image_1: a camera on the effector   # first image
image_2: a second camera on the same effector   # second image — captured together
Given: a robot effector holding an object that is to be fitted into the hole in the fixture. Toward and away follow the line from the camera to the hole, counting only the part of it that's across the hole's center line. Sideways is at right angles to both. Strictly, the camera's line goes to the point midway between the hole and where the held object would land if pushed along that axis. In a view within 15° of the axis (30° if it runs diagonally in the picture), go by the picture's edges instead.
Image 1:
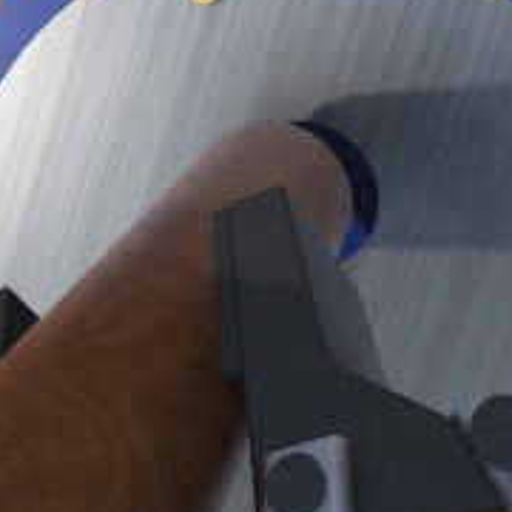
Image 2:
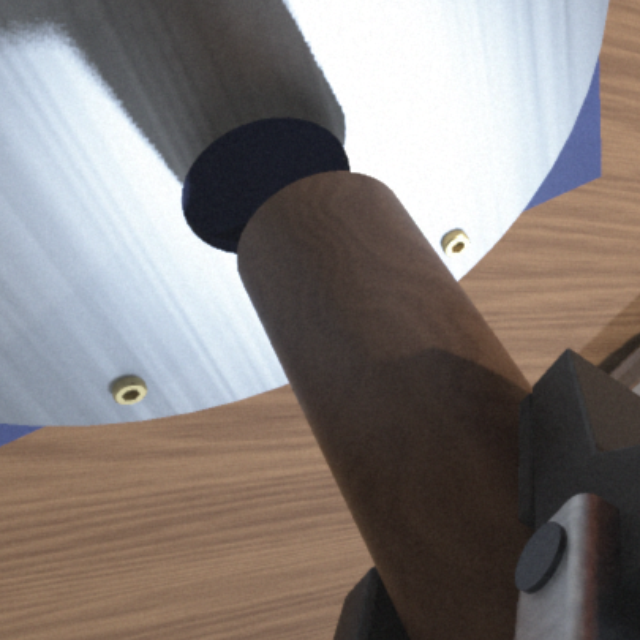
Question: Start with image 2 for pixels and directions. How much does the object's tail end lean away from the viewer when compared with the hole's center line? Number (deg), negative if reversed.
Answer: -2.7

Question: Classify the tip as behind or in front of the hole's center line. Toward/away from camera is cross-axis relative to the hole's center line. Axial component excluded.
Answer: behind

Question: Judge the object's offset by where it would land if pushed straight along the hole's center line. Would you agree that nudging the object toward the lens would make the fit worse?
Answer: No

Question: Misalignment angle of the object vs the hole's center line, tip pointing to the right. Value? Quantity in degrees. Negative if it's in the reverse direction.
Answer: -1.2
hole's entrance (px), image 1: (302,196)
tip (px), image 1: (272,198)
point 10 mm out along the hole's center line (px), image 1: (290,215)
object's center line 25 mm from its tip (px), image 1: (226,265)
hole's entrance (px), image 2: (269,189)
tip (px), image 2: (324,244)
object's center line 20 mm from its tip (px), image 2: (386,350)
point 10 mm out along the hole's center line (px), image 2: (294,238)
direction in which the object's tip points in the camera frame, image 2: [-0.48, -0.63, 0.61]
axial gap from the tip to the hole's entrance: 11 mm
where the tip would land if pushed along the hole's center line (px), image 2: (295,190)
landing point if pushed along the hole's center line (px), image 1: (286,177)
